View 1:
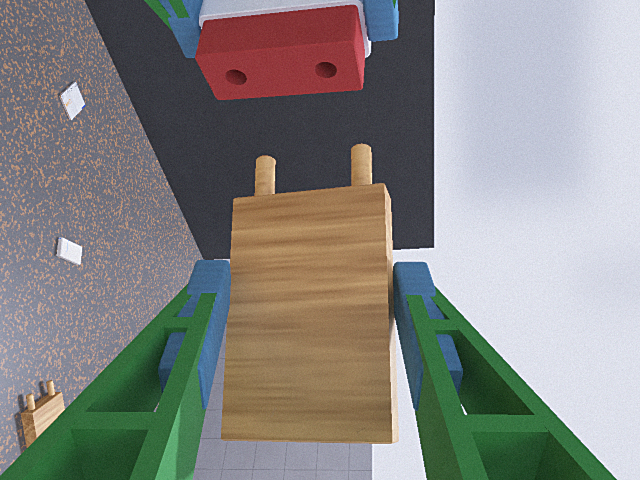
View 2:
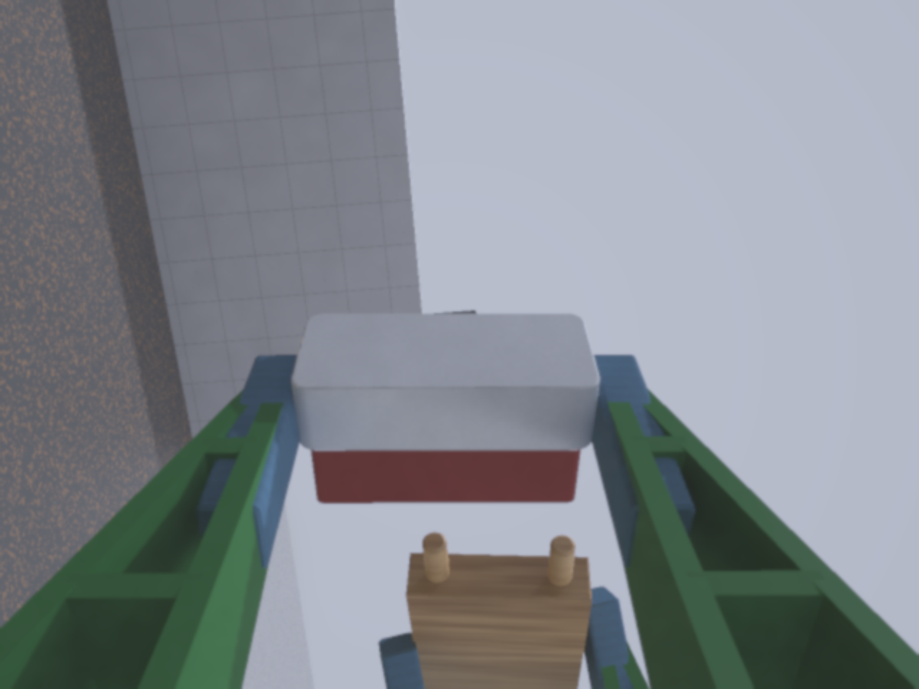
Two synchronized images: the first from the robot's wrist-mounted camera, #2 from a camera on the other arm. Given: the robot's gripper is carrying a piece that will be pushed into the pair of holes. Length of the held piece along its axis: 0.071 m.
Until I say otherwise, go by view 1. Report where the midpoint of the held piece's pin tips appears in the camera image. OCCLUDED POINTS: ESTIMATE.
(312, 153)
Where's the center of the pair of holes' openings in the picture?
(280, 73)
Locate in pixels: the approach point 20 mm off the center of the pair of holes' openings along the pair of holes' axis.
(271, 131)
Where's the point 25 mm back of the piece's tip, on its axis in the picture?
(311, 244)
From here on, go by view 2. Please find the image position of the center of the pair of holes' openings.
(445, 467)
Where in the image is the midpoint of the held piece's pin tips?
(498, 542)
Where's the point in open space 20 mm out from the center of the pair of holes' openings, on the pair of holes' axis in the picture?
(446, 544)
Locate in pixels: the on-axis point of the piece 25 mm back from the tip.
(498, 604)
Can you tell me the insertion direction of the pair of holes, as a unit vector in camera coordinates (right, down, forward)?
[0.00, -0.82, -0.57]
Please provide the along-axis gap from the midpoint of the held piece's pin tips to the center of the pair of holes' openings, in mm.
24.3 mm
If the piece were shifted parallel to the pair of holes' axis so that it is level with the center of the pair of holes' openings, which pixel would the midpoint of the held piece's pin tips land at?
(503, 451)
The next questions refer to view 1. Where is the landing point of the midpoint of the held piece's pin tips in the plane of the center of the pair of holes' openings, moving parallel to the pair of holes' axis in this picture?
(320, 81)
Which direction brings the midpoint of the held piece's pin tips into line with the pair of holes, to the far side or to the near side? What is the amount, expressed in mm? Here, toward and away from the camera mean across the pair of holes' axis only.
near side, 0.7 mm
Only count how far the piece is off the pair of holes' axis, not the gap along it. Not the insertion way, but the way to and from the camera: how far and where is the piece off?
0.7 mm too far from the camera
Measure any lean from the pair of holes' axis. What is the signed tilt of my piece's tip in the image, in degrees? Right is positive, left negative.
-6°
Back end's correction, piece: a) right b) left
b
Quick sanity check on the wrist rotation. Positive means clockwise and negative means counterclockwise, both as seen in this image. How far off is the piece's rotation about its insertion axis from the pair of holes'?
-4°
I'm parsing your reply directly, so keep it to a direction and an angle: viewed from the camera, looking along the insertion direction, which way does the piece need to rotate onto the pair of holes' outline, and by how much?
clockwise 4°
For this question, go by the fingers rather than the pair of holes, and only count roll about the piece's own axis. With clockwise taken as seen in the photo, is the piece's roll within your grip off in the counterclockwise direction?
Yes
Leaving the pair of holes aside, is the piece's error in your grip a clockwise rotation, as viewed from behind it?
No
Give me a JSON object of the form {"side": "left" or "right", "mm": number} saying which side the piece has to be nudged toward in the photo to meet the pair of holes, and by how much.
{"side": "left", "mm": 11.3}
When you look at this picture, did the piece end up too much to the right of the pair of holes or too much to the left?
right
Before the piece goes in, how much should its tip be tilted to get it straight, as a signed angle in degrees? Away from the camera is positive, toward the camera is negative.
+8°
